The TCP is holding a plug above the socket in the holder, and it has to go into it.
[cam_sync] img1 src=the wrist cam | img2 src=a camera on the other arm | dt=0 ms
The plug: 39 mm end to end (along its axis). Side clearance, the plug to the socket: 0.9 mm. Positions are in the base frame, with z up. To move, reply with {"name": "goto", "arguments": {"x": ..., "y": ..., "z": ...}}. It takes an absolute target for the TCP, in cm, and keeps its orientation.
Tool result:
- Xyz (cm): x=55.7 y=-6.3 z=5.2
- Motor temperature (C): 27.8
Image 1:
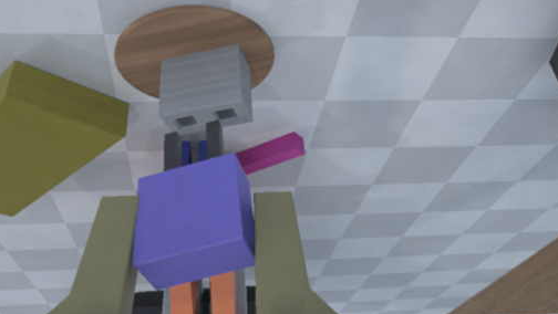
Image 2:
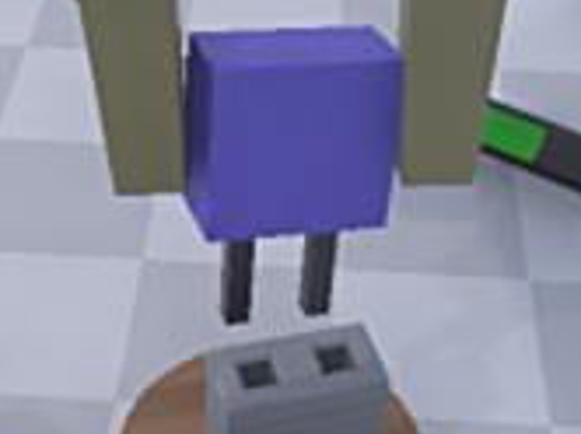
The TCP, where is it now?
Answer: x=55.7 y=-6.3 z=5.2
